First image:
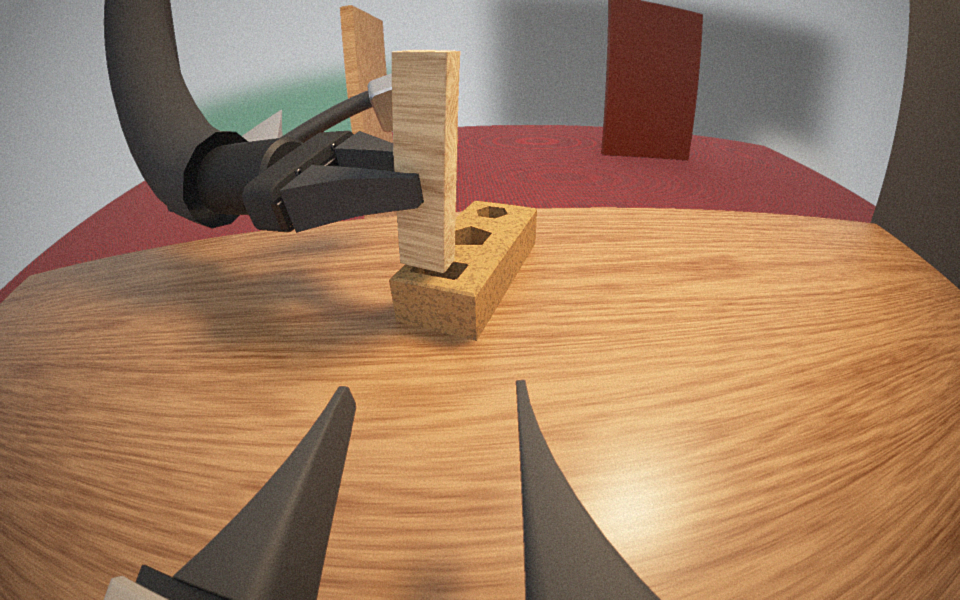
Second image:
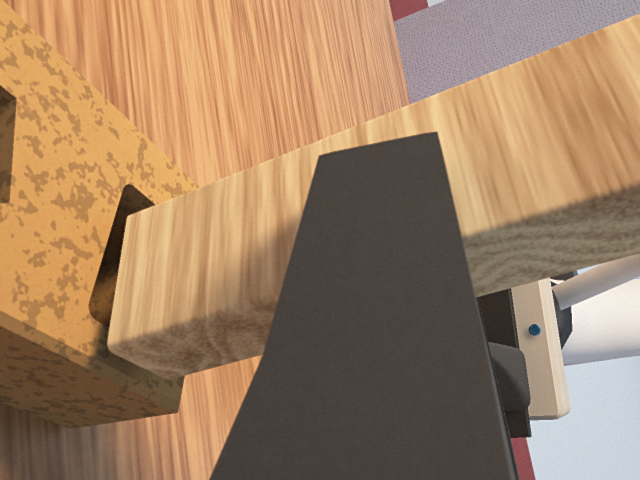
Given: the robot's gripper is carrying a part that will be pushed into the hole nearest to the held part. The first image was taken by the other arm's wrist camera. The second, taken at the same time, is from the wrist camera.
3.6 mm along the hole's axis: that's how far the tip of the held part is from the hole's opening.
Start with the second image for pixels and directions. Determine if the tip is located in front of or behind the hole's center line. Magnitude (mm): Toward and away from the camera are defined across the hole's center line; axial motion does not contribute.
in front, 4.4 mm

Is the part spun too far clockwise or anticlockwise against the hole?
anticlockwise

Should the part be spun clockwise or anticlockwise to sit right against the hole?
clockwise

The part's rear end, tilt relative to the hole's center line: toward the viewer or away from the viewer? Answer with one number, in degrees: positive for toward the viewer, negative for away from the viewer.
-4

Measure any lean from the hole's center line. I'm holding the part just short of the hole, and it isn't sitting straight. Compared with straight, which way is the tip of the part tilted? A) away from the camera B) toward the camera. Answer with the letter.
B
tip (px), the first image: (427, 260)
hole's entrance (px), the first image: (439, 267)
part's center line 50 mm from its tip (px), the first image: (425, 177)
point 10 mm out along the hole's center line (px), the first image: (437, 252)
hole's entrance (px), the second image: (142, 266)
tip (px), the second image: (149, 296)
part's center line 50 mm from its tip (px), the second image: (404, 211)
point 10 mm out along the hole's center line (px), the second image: (183, 254)
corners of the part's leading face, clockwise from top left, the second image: (127, 212), (183, 254), (171, 382), (106, 349)
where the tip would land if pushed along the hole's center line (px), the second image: (134, 299)
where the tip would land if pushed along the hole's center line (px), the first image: (427, 265)

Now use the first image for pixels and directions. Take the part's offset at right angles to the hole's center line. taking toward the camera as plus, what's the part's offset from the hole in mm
-3.4 mm
